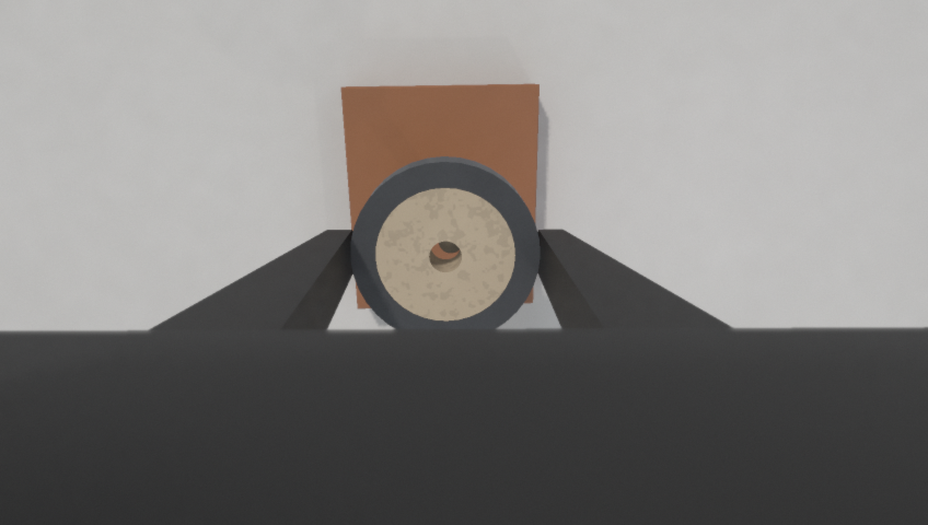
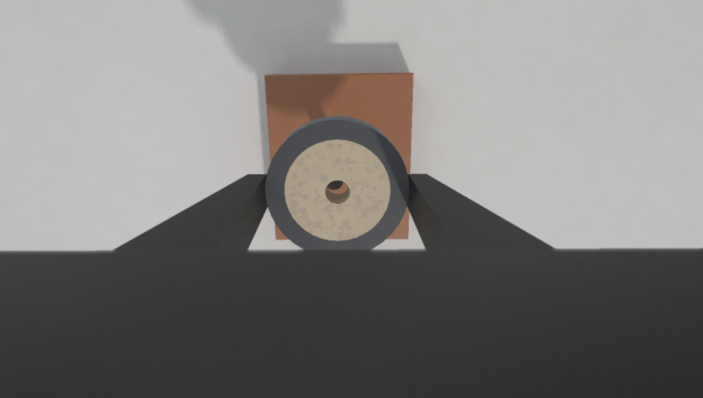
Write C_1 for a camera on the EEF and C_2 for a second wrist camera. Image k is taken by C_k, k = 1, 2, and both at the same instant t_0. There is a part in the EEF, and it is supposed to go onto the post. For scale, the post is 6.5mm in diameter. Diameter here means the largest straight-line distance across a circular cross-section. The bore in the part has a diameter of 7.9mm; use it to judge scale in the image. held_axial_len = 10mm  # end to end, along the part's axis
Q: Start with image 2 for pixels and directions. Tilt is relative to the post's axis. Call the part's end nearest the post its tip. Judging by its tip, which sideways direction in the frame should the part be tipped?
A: Right
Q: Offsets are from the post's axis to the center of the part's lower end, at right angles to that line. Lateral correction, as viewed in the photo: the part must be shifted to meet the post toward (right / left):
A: Left
